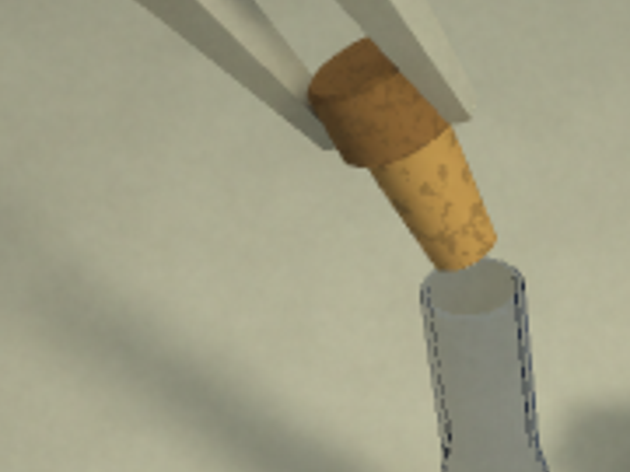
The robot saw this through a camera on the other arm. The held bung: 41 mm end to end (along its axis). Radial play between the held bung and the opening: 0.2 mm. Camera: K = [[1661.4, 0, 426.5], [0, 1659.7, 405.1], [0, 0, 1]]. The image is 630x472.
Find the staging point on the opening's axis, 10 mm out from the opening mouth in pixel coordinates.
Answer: [466, 243]
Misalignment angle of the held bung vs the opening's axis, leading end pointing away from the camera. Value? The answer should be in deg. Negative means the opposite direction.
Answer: -8
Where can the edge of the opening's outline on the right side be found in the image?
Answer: [516, 282]
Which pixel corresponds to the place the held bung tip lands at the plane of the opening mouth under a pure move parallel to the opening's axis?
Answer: [469, 290]
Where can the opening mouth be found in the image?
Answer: [471, 287]
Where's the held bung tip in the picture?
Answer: [465, 250]
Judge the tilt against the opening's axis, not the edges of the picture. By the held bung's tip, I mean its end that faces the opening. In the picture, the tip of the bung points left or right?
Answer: right
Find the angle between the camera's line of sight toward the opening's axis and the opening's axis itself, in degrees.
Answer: 53
